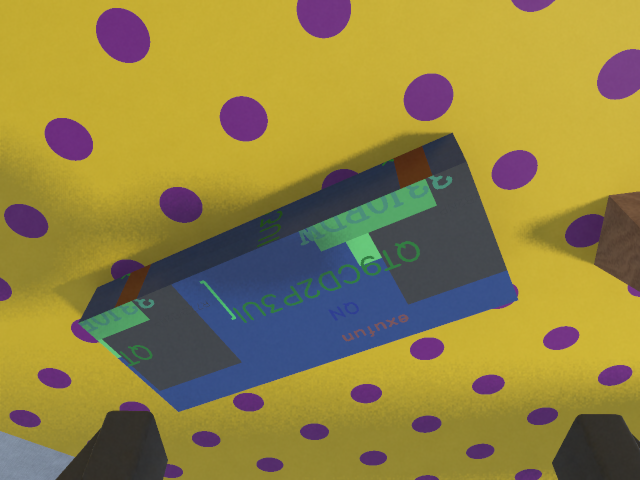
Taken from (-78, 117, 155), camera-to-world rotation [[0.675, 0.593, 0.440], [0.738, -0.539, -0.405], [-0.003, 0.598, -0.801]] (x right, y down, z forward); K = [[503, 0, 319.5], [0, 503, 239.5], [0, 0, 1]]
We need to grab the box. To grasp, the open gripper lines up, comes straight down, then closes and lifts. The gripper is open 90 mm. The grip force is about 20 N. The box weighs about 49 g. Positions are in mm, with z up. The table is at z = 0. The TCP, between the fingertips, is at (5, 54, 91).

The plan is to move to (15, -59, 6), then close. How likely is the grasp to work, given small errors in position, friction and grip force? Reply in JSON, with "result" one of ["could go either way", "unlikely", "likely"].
{"result": "unlikely"}

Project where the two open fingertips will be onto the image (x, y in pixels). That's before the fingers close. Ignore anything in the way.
(75, 370) and (271, 371)

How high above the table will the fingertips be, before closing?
6 mm
